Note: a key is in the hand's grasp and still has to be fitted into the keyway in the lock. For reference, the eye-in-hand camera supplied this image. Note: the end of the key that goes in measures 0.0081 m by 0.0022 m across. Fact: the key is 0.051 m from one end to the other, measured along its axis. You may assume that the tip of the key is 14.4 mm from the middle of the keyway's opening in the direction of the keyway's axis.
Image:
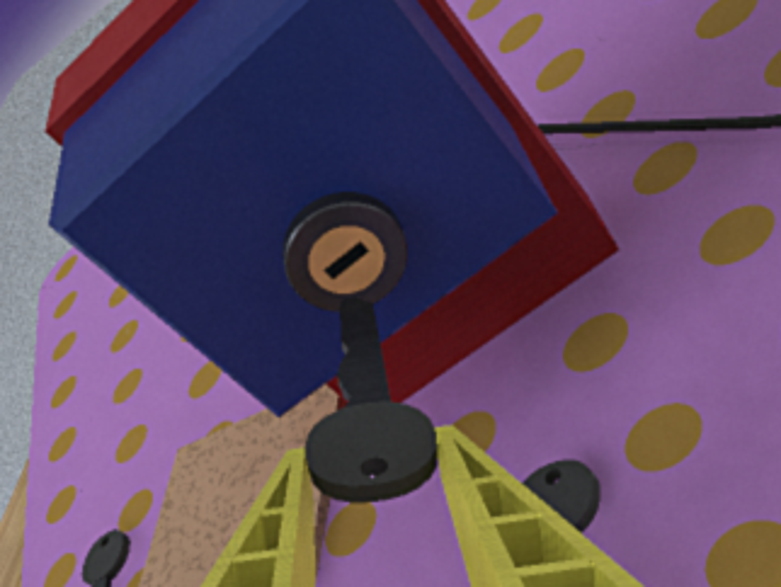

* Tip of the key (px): (349, 303)
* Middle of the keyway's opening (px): (346, 260)
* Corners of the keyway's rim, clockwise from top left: (323, 269), (360, 240), (370, 251), (333, 280)
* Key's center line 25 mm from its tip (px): (361, 385)
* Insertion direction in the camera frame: [-0.10, -0.69, 0.72]
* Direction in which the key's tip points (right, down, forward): [-0.05, -0.65, 0.75]
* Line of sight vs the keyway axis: 31.6°
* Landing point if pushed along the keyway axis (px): (340, 260)
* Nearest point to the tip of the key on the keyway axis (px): (356, 303)
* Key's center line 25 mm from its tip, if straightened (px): (368, 391)
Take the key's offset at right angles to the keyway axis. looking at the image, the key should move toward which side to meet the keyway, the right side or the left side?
the right side
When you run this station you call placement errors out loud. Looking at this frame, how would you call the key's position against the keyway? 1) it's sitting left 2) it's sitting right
1
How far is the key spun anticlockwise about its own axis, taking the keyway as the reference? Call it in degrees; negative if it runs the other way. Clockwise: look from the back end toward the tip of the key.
-31.8
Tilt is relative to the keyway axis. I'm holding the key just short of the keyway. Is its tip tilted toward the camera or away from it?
Away from the camera.
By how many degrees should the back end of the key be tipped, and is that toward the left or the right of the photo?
1.8°, toward the right.
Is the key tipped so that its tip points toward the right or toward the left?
Its tip points toward the right.
